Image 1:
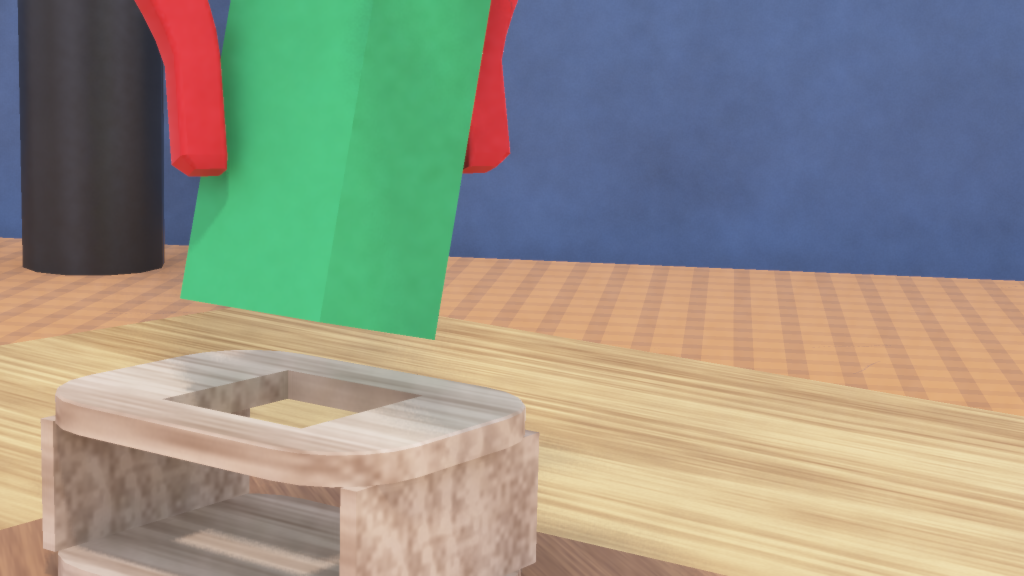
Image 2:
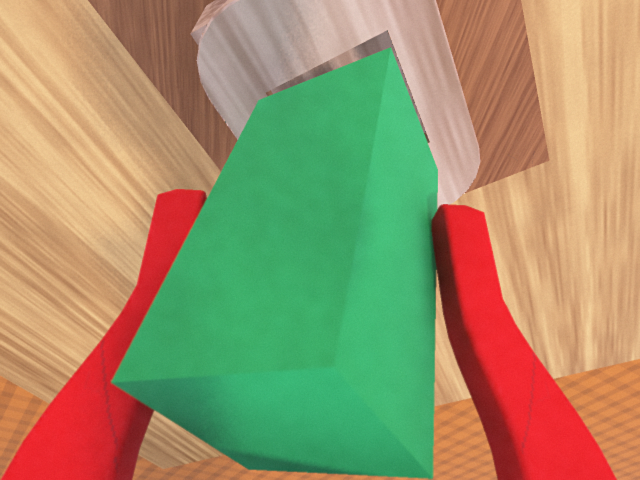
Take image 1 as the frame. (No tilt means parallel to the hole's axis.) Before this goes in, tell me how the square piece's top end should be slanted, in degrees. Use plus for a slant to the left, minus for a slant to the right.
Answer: +9.2°
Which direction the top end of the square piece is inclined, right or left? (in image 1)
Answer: It is inclined to the right.
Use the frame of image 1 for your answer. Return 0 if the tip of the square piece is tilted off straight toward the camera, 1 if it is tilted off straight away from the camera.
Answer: 0
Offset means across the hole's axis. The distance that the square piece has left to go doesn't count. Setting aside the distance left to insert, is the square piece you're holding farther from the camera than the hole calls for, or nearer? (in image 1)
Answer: Nearer
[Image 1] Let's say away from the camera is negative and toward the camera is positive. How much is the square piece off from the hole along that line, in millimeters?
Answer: +2 mm
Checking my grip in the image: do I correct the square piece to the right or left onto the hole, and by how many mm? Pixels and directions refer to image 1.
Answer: Left, 2 mm
